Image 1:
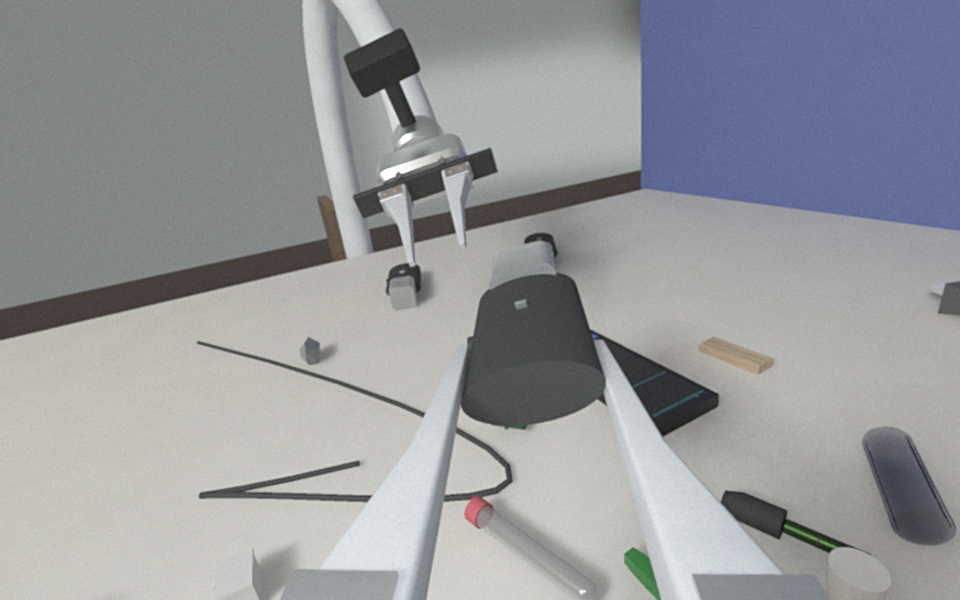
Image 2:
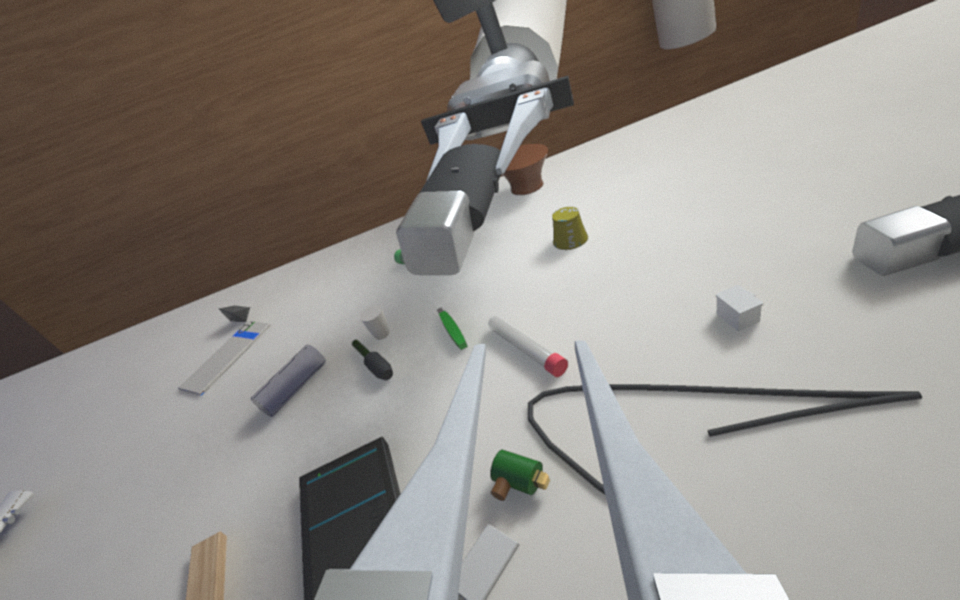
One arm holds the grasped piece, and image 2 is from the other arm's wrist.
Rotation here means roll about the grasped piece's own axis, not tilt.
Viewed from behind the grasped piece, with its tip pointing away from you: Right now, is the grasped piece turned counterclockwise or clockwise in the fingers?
counterclockwise
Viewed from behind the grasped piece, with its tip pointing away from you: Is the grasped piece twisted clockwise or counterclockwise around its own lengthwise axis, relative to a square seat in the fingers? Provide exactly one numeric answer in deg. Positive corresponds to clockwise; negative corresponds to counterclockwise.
-11.0
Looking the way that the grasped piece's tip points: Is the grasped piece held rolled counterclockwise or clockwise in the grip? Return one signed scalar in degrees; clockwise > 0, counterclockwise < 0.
-11.0
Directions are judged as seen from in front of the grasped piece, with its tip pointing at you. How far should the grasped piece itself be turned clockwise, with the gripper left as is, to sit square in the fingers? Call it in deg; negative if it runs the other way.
-11.0
